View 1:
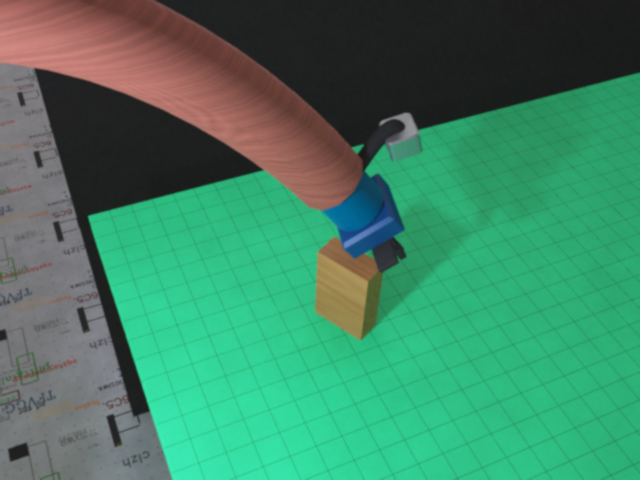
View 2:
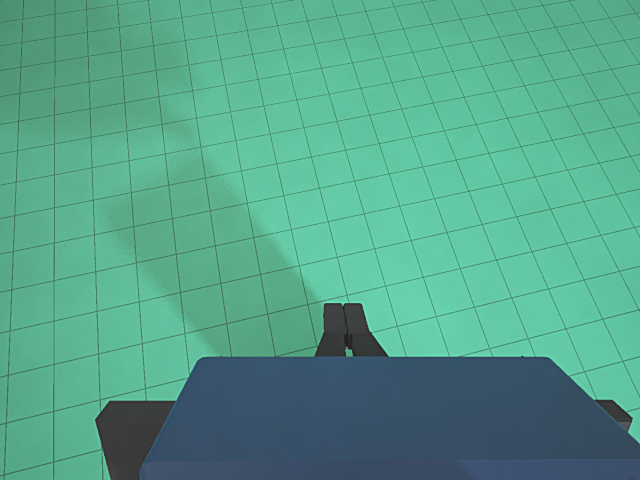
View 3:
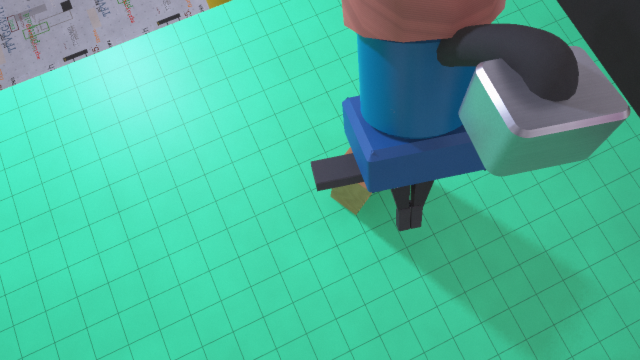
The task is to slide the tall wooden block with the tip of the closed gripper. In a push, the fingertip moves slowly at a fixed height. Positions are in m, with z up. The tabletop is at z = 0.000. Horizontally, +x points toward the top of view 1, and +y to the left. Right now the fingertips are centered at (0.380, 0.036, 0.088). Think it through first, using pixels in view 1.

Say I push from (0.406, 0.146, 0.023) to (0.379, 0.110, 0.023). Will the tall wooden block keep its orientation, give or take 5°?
Center of mass: (347, 289)
Path: (295, 273) to (327, 292)
Looking along the push, its line passes 0.001 m left of the center of mass.
That leaves almost no lever to turn it.
Answer: Yes
